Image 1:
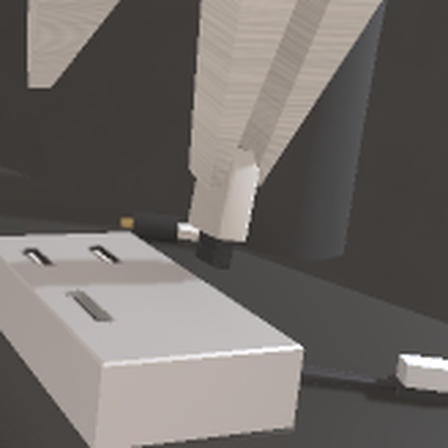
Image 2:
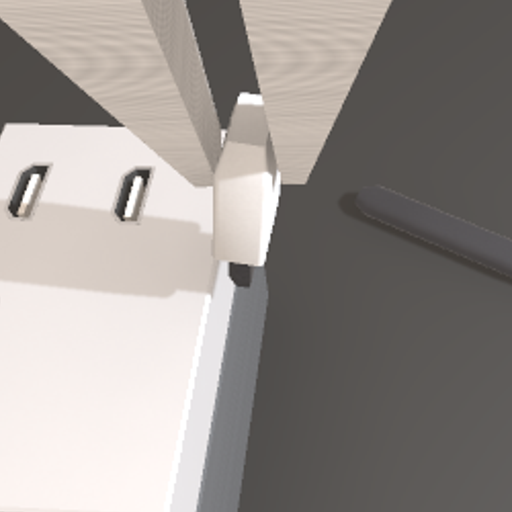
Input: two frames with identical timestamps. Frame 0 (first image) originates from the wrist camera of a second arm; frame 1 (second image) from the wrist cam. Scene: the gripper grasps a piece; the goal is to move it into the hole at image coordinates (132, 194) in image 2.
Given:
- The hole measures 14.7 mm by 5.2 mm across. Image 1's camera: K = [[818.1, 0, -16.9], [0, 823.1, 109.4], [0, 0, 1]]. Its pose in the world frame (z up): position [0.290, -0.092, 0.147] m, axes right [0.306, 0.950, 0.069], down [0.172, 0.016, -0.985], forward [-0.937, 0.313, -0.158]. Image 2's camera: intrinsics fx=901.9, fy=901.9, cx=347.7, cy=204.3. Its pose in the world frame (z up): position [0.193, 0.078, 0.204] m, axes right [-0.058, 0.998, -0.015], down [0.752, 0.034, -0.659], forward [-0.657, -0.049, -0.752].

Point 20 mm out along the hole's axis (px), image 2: [111, 124]
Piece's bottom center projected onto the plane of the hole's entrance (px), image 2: [246, 267]
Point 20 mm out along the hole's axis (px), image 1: [109, 191]
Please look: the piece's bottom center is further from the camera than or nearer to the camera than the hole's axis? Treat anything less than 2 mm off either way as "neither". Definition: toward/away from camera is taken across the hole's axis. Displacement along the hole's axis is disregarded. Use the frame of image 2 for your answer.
Nearer
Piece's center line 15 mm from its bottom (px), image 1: [219, 213]
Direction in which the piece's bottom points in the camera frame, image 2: [-0.12, 0.69, 0.72]
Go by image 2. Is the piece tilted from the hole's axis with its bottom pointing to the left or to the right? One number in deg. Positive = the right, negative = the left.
-8
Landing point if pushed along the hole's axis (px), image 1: [208, 270]
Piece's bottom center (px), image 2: [244, 258]
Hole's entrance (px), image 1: [103, 254]
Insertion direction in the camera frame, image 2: [0.01, 0.66, 0.75]
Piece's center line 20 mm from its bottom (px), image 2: [248, 185]
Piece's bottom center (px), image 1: [209, 262]
